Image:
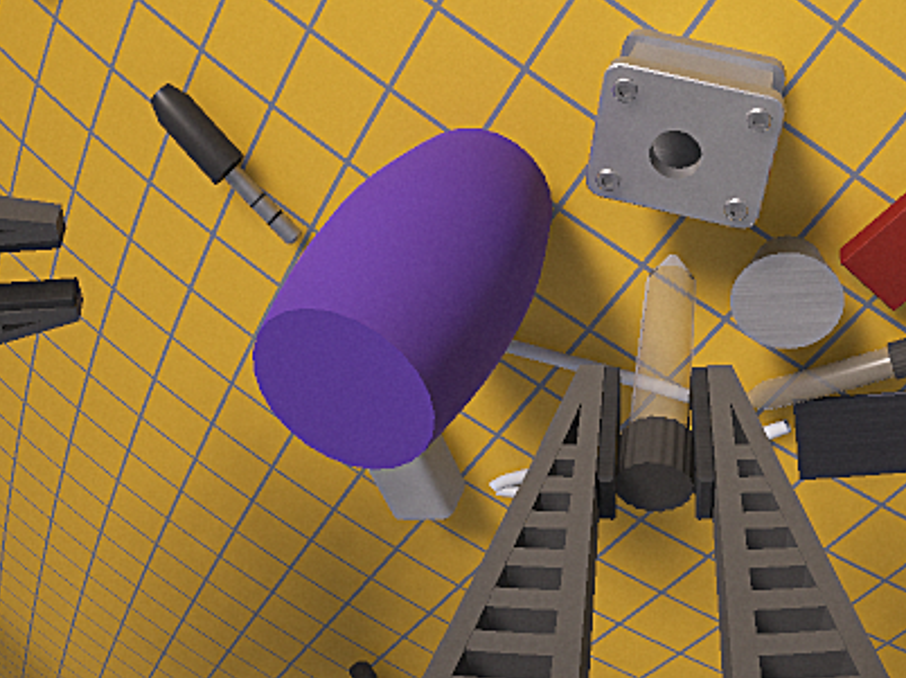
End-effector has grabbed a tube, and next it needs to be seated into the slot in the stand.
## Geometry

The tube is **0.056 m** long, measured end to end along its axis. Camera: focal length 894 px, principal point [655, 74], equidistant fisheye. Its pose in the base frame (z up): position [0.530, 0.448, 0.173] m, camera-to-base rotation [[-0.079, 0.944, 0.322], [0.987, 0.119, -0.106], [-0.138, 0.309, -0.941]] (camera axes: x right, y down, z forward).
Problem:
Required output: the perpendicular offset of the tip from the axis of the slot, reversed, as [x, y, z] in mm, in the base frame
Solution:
[-3.2, -4.8, 0.0]
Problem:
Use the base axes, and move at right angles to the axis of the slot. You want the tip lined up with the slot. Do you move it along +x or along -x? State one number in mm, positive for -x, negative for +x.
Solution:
3.2
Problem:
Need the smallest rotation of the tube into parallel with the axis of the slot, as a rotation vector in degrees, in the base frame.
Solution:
[5, -5, 0]
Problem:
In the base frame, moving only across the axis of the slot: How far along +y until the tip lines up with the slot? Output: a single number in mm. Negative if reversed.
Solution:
-4.8
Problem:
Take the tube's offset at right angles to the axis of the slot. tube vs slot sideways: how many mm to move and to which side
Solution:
5.2 mm, left
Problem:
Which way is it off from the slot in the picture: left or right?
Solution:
Right
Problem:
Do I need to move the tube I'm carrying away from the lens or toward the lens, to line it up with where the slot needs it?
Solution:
I need to move it toward the lens.
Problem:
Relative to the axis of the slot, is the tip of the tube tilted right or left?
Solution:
left
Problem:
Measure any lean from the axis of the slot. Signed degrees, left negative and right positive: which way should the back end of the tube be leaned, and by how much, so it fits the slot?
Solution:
-5°
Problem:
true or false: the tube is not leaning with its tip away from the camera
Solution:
true
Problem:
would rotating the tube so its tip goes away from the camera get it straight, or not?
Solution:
yes
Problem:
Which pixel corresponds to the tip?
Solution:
[673, 259]
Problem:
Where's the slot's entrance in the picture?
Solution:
[675, 155]
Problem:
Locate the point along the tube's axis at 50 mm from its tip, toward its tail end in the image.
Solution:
[656, 458]
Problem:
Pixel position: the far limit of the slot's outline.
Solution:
[669, 178]
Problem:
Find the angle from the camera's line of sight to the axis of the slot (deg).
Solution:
24°
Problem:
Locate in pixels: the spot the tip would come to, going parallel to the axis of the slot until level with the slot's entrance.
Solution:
[694, 170]
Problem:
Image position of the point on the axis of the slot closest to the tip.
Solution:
[649, 241]
